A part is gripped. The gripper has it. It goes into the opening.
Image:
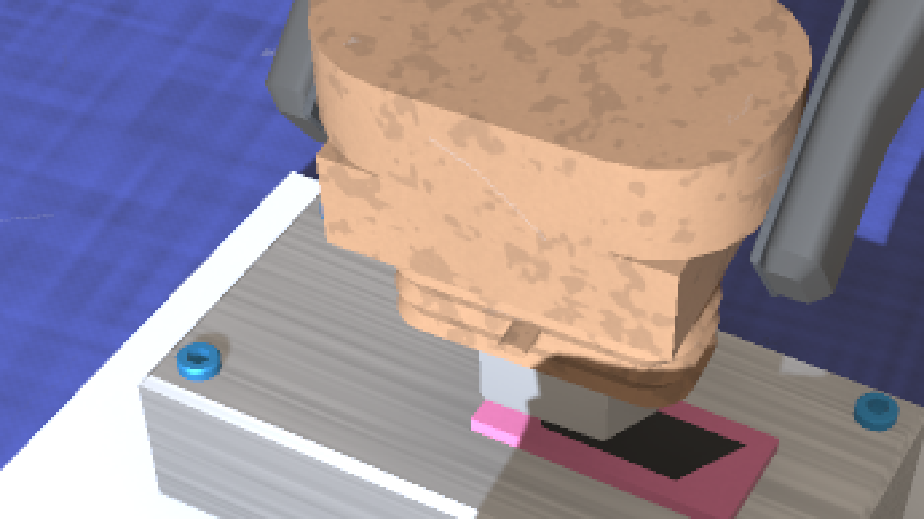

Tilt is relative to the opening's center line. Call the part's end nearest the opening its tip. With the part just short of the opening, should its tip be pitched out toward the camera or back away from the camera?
Out toward the camera
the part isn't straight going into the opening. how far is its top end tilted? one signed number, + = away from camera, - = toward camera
-3°
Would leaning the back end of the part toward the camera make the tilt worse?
Yes
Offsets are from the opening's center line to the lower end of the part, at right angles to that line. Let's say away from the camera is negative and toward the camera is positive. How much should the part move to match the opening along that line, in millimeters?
+3.6 mm
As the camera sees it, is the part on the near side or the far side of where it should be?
the far side
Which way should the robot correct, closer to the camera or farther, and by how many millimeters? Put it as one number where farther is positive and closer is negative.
-3.6 mm
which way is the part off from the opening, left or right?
left
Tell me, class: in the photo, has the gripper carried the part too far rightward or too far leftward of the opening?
It has carried it too far leftward.
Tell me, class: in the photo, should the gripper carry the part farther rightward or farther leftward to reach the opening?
It should carry it farther rightward.
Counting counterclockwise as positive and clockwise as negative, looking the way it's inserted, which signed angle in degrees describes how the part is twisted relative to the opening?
3°
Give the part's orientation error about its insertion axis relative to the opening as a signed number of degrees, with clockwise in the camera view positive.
-3°
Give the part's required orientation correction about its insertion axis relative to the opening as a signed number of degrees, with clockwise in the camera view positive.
3°
